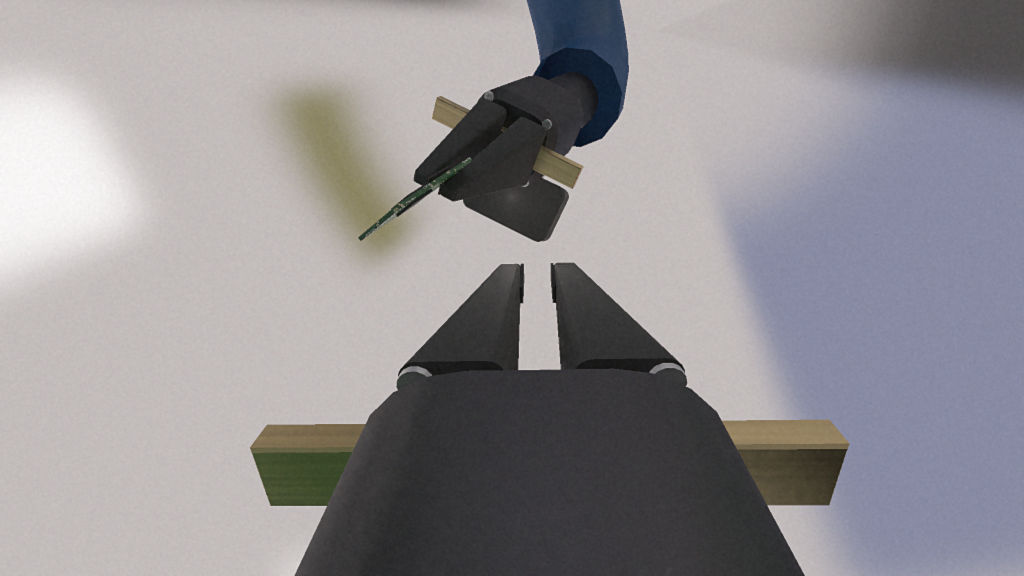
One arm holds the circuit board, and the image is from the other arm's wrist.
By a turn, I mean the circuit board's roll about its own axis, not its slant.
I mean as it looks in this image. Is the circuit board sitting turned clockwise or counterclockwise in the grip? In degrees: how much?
31 degrees clockwise

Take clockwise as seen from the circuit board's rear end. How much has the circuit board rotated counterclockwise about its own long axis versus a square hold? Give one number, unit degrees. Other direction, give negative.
31

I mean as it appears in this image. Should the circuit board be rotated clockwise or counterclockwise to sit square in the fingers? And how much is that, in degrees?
31 degrees counterclockwise

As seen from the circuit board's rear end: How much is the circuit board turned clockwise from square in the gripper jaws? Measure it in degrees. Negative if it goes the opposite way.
-31
